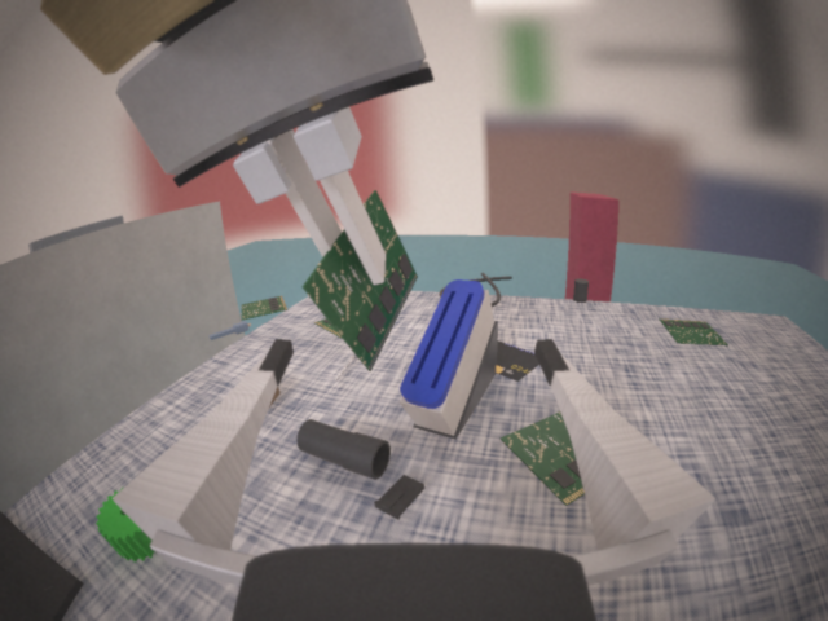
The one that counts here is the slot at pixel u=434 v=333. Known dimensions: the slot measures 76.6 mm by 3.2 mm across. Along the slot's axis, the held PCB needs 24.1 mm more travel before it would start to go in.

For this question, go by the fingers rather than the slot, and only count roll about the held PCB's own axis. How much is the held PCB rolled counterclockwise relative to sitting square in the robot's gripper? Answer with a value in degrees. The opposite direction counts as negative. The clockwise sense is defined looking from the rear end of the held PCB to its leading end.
-23.6

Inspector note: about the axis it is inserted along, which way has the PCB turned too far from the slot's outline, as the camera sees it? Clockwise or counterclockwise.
counterclockwise

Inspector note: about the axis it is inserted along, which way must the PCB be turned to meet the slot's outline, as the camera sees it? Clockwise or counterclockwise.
clockwise

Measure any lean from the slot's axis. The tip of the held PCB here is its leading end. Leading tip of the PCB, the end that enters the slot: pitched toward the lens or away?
Toward the lens

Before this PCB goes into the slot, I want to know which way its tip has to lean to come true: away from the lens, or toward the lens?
Away from the lens

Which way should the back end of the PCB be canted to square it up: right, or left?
It should be canted right.

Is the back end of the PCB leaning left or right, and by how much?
Left, 2.7°
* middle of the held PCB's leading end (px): [395, 320]
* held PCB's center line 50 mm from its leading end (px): [359, 260]
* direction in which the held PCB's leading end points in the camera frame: [0.34, 0.64, 0.68]
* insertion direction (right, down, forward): [0.29, 0.64, 0.72]
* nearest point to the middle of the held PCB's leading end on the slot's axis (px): [425, 310]
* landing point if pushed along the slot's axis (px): [407, 342]
